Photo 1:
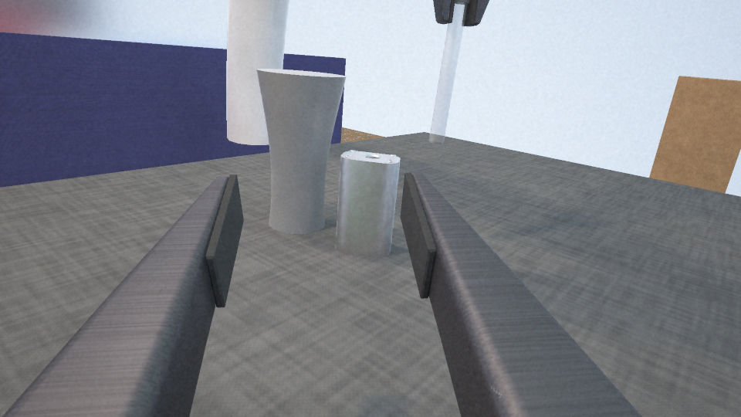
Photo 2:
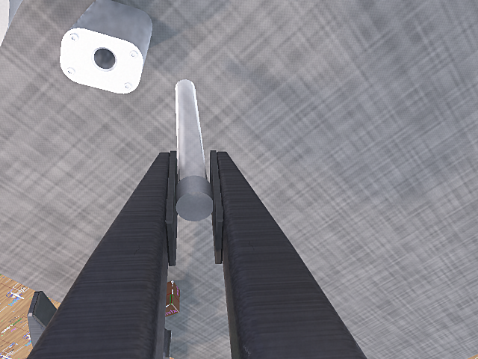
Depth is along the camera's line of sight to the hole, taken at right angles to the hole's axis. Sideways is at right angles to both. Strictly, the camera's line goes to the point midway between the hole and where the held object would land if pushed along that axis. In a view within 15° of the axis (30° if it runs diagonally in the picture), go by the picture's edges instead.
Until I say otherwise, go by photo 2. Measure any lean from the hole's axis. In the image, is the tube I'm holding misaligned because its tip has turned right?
No
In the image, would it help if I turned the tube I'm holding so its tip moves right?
Yes
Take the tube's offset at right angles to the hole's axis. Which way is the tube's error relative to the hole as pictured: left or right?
Right
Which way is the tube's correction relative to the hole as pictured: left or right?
Left
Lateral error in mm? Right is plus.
41 mm
